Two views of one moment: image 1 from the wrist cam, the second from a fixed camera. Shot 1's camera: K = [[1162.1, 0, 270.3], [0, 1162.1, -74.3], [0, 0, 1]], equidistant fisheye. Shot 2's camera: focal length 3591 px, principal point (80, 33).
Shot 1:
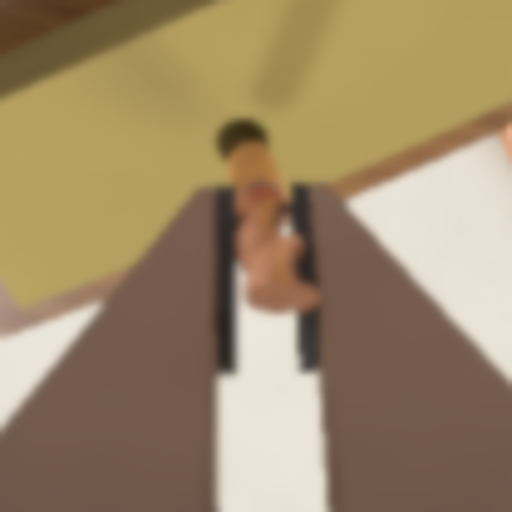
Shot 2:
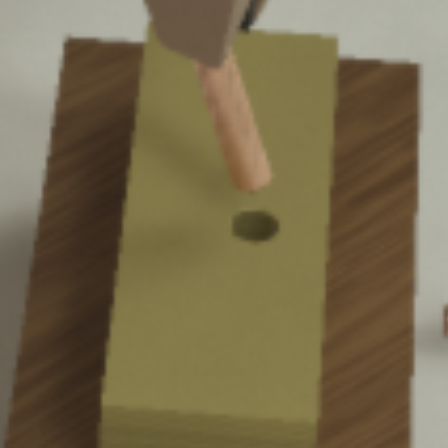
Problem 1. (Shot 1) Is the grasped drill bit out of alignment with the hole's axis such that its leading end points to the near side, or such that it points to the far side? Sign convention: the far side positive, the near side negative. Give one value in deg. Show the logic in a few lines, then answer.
If it were straight, the grasped drill bit would be seen about 31° from end-on
It's seen about 11° from end-on
Its back end leans 31 - 11 = 20° to the near side, so its leading end points to the far side
Final answer: 20
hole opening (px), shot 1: (242, 142)
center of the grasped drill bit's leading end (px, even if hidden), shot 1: (251, 164)
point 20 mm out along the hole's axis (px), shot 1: (250, 215)
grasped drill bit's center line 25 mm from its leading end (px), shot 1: (260, 201)
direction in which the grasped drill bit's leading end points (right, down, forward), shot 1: [-0.06, 0.02, 1.00]
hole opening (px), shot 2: (253, 224)
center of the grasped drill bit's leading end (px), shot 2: (253, 183)
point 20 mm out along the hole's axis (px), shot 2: (260, 135)
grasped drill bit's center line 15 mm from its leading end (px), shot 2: (229, 110)
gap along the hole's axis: 8.3 mm
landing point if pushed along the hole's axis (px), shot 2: (250, 219)
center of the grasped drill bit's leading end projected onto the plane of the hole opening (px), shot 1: (248, 136)
